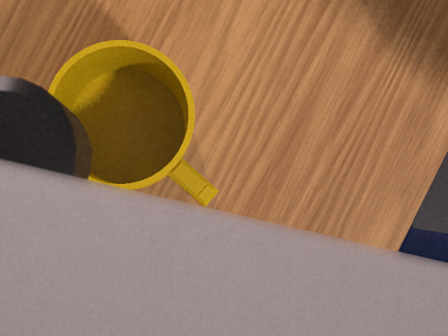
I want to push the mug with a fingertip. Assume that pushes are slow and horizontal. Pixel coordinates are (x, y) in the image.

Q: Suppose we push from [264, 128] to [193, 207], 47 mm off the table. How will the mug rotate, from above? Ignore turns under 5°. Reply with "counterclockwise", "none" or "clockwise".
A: clockwise
